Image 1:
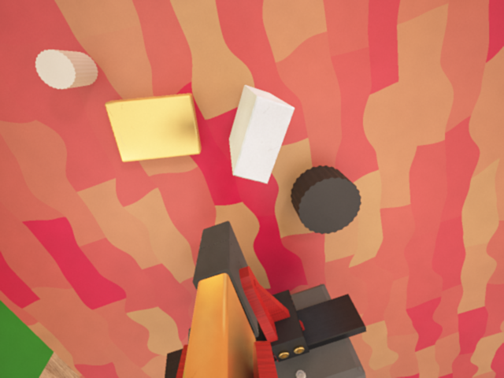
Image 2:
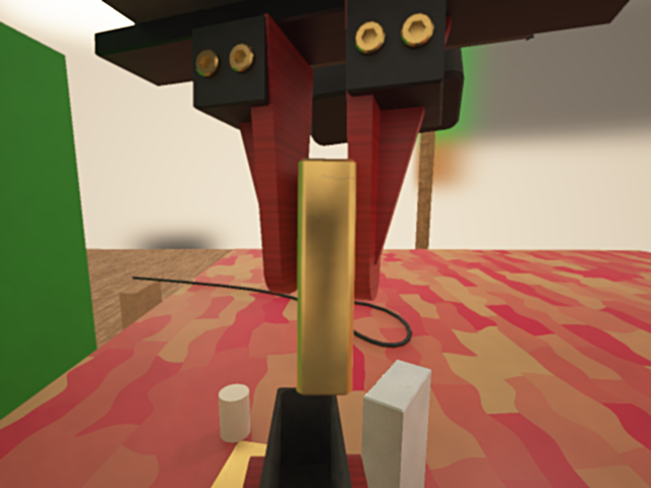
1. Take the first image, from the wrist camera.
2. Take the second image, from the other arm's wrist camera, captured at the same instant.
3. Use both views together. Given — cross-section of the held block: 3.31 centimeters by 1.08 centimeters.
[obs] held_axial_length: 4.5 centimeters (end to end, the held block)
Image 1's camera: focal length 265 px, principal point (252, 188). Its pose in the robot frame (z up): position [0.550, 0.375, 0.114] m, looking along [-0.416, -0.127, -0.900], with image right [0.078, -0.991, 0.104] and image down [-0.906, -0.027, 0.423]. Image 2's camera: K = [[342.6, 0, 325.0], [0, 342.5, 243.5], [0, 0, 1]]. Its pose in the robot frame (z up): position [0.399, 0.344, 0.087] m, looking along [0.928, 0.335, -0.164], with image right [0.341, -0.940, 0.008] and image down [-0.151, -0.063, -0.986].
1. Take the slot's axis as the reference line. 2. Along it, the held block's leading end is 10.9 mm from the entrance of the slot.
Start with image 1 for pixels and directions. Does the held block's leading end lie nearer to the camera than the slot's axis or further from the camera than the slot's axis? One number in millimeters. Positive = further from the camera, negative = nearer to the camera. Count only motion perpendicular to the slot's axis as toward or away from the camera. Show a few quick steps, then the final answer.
Image 1: leading end at (228, 311), slot at (227, 309)
Image 2: leading end at (322, 362), slot at (306, 429)
Let g be the gap along the axis, d the offset away from image 1's camera, and s the offset to the right in image 1
s ≈ 0.4 mm
In image 1 it looks 0.6 mm out along the axis: 0.69 g + 0.73 d = 0.6
In image 2 it looks 13.9 mm out along the axis: 0.85 g - 0.49 d - 0.19 s = 13.9
Solving: g = 10.9 mm, d = -9.5 mm
Final answer: -9.5

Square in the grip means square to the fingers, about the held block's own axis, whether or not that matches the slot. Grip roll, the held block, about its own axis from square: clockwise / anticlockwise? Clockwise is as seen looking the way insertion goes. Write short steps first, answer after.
Across its leading end, its midline runs from (216, 315) to (240, 307)
Square in the fingers, that would run from (215, 312) to (241, 311)
So it's rolled about 20° anticlockwise
Final answer: Anticlockwise

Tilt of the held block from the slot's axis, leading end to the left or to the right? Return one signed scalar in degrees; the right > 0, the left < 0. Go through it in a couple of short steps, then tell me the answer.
Leading end at (228, 311)
20 mm back along its center line: (228, 364)
If it were straight, that would be at (228, 364)
The difference has a component of 0.0 px to the right
At about 3.49 px/mm, that's 0.0 / 3.49 = 0.0 mm
Its tail end leans asin(0.0 / 20) = 0° that way
Final answer: 0

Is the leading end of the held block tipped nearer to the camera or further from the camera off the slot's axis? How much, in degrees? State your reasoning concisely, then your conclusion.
If it were straight, the held block would be seen about 44° from end-on
It's seen about 44° from end-on
Its tail end leans 44 - 44 = 0°
Final answer: 0 deg

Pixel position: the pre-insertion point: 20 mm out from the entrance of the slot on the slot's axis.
(227, 354)

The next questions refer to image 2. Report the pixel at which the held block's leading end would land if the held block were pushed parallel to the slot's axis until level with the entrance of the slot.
(322, 406)

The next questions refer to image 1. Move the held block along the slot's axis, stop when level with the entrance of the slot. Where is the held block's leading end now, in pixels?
(228, 290)
